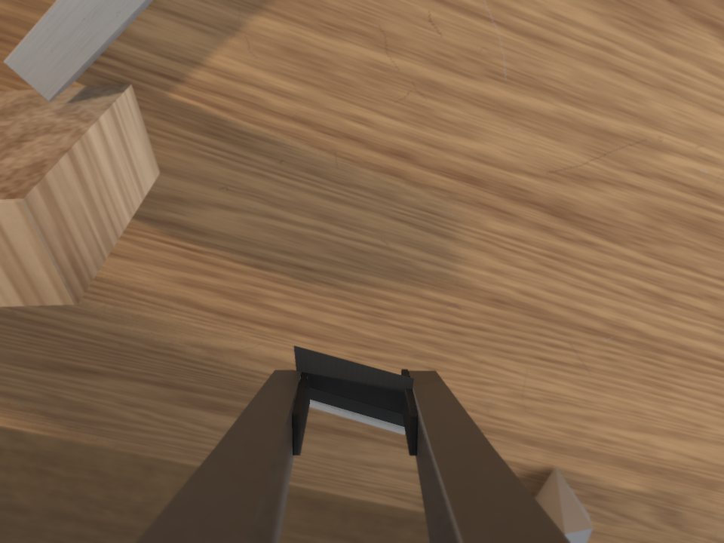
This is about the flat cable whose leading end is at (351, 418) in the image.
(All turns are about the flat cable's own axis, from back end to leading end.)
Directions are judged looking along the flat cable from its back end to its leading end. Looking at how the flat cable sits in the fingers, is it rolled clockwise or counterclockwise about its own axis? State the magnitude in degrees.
Clockwise, 17°
